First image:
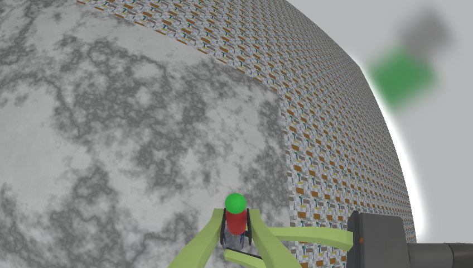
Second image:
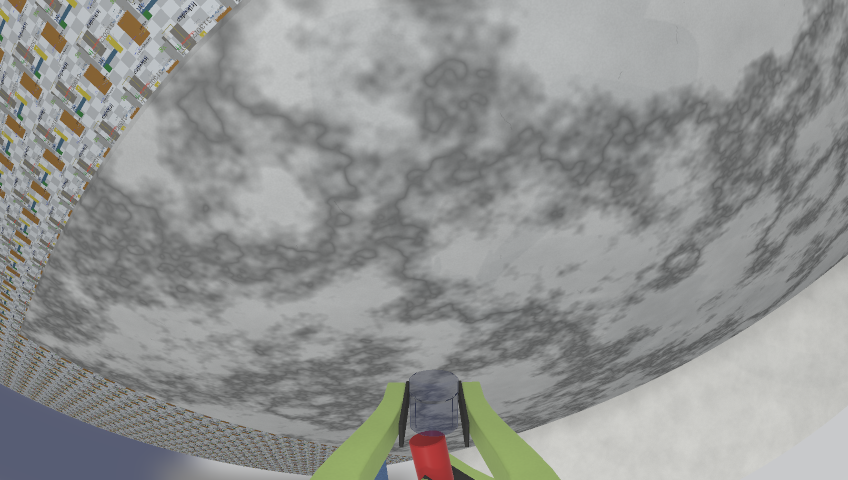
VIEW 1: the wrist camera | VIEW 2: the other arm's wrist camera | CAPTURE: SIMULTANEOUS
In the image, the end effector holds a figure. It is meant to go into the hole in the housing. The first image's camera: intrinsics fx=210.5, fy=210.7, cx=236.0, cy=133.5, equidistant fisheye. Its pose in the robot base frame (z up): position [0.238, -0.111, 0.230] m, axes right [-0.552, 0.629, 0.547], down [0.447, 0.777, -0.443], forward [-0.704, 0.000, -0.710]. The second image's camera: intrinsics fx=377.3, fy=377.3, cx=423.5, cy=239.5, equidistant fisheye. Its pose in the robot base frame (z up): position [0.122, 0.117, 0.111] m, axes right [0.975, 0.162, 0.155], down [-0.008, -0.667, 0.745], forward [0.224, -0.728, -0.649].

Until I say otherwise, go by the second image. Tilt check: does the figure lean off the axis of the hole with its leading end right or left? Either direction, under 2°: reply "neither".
left
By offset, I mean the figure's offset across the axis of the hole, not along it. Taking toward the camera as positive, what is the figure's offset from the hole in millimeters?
2.4 mm
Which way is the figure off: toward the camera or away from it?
Toward the camera, 2.4 mm.
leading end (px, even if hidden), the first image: [236, 226]
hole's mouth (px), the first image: [232, 231]
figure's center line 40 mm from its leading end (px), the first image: [235, 205]
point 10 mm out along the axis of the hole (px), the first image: [232, 225]
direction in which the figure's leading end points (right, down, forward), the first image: [0.02, 0.73, 0.68]
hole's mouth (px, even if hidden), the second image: [434, 425]
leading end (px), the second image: [426, 438]
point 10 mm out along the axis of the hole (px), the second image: [434, 444]
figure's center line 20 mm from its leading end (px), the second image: [434, 474]
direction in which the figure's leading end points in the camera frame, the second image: [-0.19, -0.98, 0.06]
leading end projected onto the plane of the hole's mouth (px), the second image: [426, 428]
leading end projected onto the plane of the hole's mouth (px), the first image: [236, 229]
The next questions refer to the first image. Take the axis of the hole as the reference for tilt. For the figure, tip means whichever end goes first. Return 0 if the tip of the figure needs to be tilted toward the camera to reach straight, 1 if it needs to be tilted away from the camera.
0
